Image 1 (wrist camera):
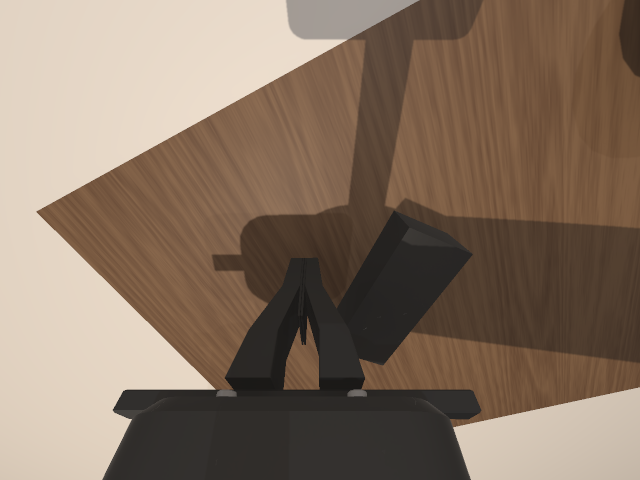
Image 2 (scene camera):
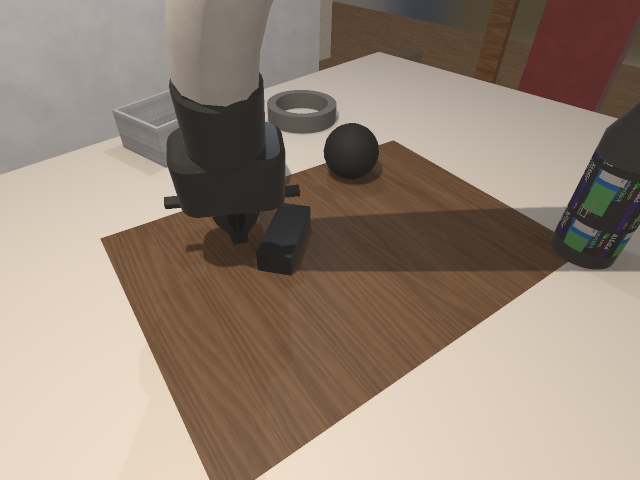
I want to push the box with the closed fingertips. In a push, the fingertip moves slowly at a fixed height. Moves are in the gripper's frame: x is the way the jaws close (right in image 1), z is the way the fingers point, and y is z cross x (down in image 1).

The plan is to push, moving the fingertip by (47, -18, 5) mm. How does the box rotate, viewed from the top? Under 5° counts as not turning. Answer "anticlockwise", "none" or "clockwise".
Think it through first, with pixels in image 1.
The push goes from (305, 274) to (408, 238).
In image 1, it goes mostly right.
The center of mass is at (388, 293).
The push's line passes above the center of mass.
Pushing right, above the center of mass, turns it clockwise.
Answer: clockwise

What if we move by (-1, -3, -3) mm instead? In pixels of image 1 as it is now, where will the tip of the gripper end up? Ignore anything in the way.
(303, 275)
